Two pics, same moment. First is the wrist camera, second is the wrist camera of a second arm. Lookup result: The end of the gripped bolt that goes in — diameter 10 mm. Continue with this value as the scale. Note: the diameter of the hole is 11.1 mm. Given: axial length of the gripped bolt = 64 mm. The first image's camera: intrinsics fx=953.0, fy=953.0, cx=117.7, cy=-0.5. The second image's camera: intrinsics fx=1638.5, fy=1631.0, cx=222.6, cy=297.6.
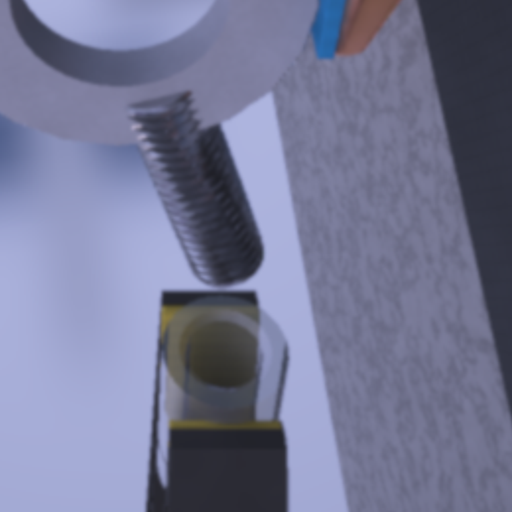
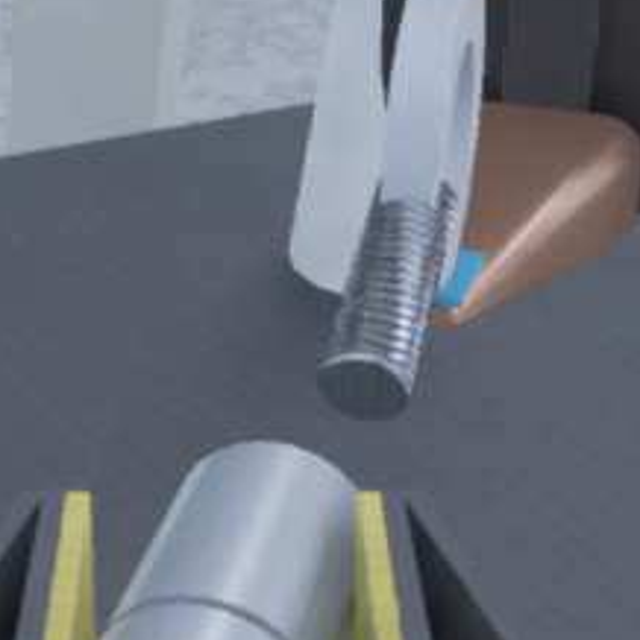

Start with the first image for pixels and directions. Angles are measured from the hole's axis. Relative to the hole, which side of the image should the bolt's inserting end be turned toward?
Left
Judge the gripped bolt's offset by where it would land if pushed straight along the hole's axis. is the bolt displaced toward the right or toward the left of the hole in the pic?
toward the left
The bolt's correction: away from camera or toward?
Away from the camera.
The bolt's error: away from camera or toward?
Toward the camera.
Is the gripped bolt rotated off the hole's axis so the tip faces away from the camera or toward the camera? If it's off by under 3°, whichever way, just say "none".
Away
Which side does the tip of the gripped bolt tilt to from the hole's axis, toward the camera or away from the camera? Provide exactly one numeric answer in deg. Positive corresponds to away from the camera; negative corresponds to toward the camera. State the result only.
4
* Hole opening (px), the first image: (225, 349)
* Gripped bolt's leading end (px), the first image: (227, 257)
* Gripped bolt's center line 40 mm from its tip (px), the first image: (133, 20)
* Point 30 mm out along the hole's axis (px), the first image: (239, 208)
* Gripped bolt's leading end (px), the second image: (362, 390)
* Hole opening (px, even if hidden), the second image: (274, 530)
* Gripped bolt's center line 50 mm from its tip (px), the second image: (443, 100)
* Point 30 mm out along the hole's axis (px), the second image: (340, 375)
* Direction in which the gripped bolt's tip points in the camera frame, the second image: [-0.26, 0.68, -0.69]
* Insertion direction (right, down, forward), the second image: [-0.26, 0.43, -0.87]
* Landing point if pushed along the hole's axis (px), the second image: (311, 522)
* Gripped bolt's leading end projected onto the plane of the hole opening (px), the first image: (216, 369)
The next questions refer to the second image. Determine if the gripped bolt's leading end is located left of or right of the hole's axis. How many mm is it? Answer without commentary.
Right, 2.8 mm
